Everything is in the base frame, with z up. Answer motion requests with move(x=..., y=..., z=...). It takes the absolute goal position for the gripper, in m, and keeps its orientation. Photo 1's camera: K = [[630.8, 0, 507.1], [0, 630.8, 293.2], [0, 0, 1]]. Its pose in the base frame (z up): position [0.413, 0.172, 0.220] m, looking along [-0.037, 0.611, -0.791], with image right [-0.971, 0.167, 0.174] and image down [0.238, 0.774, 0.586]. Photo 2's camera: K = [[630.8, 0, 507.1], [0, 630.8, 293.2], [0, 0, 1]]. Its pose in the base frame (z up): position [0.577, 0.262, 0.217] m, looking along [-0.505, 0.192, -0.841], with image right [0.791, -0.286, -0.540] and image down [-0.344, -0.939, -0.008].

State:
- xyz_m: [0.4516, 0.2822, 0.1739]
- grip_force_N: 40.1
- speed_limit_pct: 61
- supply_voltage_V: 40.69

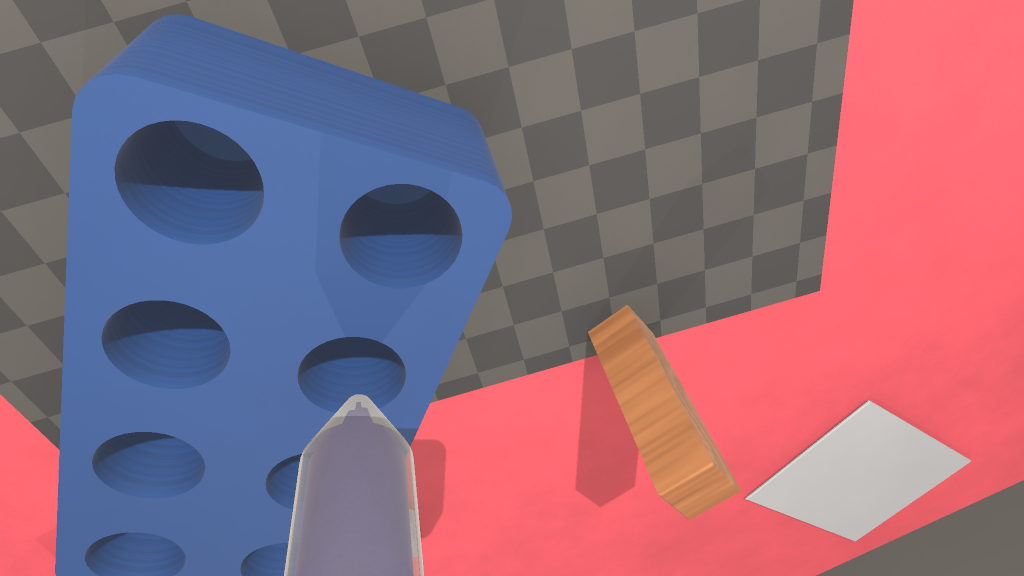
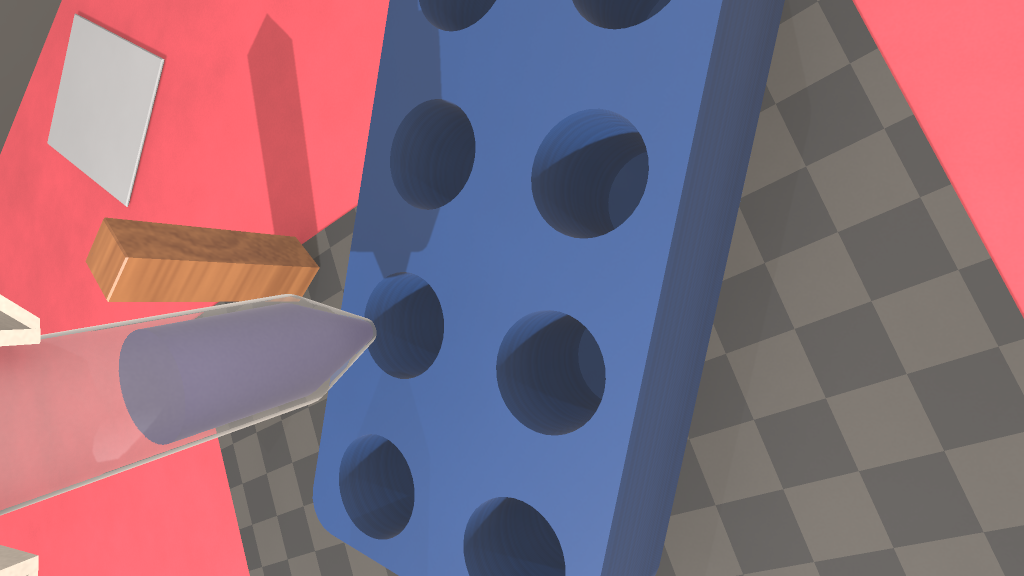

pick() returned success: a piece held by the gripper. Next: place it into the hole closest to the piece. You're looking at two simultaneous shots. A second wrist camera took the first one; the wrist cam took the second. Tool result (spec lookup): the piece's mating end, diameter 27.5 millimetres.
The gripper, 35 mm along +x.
move(x=0.4866, y=0.2822, z=0.1739)
